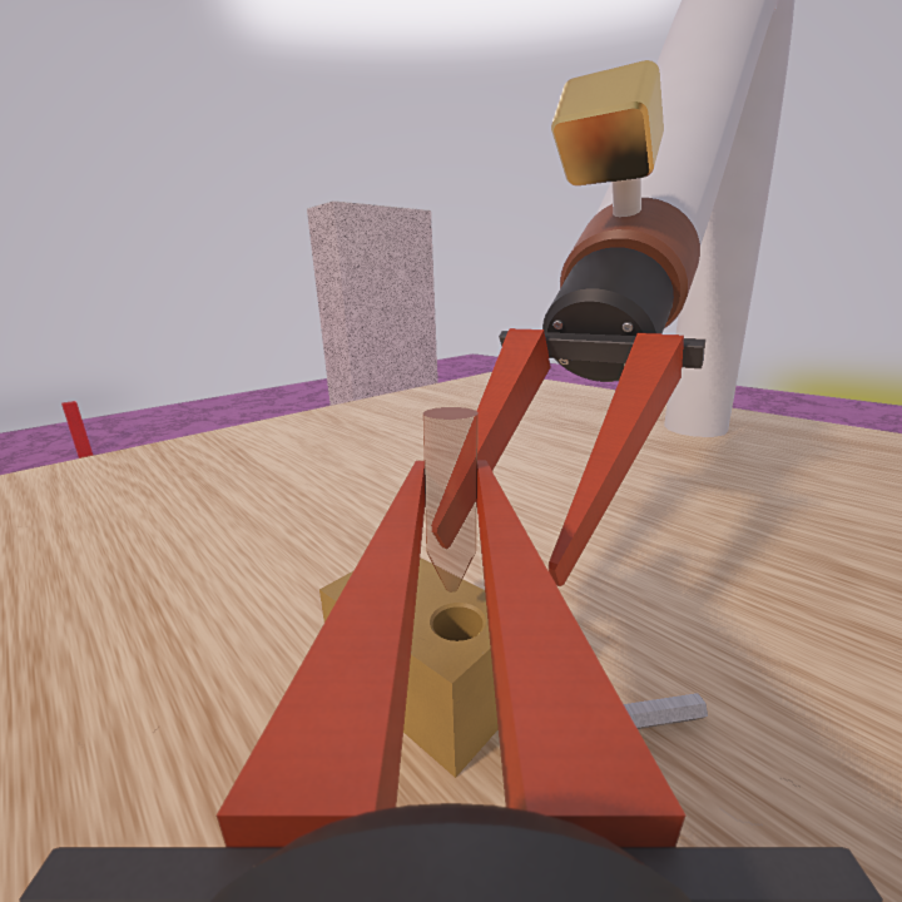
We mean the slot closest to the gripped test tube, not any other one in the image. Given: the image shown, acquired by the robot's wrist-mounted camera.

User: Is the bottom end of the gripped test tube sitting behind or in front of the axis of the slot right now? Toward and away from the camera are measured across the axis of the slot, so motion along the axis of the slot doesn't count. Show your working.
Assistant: Lower end at (451, 588), slot at (457, 620)
Gap along the axis ≈ 11.6 mm
Pushed straight in, it lands at (452, 613)
Its miss has a component of 7.5 px away from the viewer
Scale that way ≈ 1.72 px/mm
Offset = 7.5 / 1.72 = 4.4 mm
Answer: behind
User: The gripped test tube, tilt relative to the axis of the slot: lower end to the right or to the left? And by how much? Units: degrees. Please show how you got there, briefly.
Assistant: Lower end at (451, 588)
50 mm back along its center line: (450, 467)
If it were straight, that would be at (447, 469)
The difference has a component of 3.3 px to the right
At about 2.83 px/mm, that's 3.3 / 2.83 = 1.2 mm
Its tail end leans asin(1.2 / 50) = 1° that way, so its lower end points to the left
Answer: left, 1°
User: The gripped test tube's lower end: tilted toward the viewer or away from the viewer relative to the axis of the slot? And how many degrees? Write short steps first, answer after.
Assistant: If it were straight, the gripped test tube would be seen about 54° from end-on
It's seen about 56° from end-on
Its tail end leans 56 - 54 = 2° away from the viewer, so its lower end points toward the viewer
Answer: toward, 2°
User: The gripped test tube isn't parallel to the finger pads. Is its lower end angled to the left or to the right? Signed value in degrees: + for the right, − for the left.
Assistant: 0
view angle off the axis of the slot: 50°
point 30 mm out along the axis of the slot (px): (455, 553)
